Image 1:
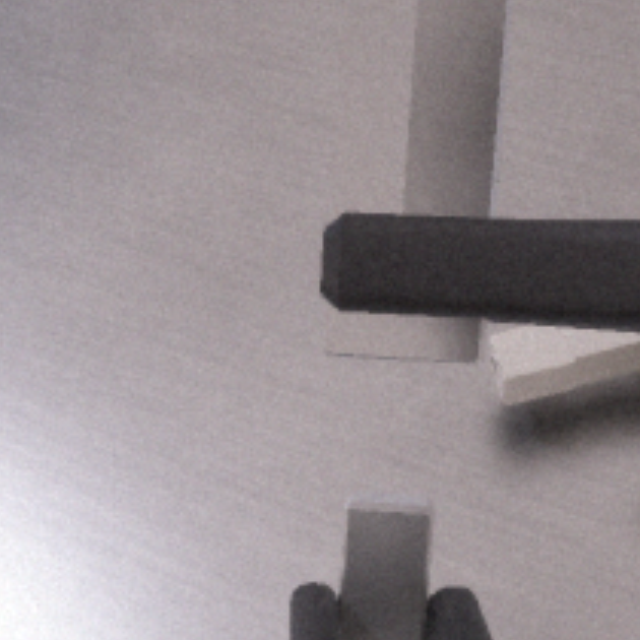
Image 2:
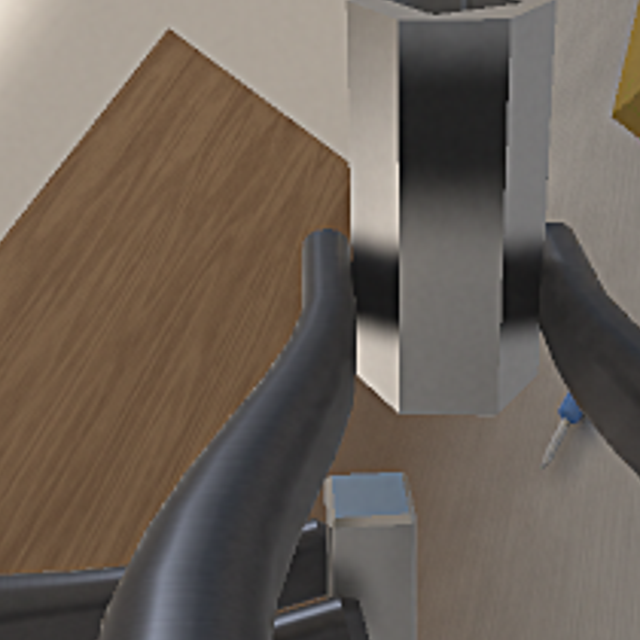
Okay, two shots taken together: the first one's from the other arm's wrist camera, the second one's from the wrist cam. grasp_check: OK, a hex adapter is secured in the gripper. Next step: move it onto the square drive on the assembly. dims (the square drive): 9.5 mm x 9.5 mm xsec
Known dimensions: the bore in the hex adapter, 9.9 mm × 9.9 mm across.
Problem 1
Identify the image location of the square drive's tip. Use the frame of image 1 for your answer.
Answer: (391, 498)
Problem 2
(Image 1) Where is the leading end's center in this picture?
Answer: (405, 358)
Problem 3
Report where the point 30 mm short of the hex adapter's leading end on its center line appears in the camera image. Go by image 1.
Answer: (425, 74)
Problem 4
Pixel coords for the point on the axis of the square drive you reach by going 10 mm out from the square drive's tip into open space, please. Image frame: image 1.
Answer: (397, 405)
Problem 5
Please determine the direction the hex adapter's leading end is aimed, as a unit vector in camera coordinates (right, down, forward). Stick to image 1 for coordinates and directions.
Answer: [-0.05, 0.98, 0.21]
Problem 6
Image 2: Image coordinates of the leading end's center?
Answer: (445, 374)
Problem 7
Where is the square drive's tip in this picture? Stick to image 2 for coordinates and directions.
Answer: (369, 494)
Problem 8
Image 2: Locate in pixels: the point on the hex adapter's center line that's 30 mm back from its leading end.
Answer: (449, 99)
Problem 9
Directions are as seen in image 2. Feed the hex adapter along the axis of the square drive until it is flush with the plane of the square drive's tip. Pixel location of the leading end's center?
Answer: (443, 492)
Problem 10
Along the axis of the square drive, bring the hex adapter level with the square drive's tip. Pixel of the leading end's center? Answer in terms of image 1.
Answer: (396, 488)
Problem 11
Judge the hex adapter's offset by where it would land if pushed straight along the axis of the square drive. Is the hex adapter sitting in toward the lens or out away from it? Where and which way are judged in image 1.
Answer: out
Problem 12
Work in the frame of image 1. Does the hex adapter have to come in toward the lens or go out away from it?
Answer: in
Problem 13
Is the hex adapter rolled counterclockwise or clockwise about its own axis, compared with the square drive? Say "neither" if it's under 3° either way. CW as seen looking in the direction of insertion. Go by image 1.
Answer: Counterclockwise
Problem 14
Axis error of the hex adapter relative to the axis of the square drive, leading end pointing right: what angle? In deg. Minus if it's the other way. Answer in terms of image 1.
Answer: 0.0
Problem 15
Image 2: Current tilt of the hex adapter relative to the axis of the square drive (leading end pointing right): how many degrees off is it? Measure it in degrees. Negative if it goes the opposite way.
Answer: 0.0
